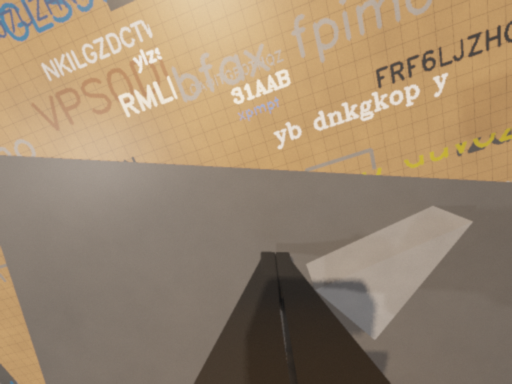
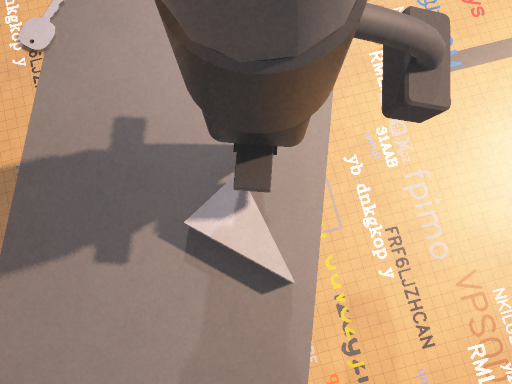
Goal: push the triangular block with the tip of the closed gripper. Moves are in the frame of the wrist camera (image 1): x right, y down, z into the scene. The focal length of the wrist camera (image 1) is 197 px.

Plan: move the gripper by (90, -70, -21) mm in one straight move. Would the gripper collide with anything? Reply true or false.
false
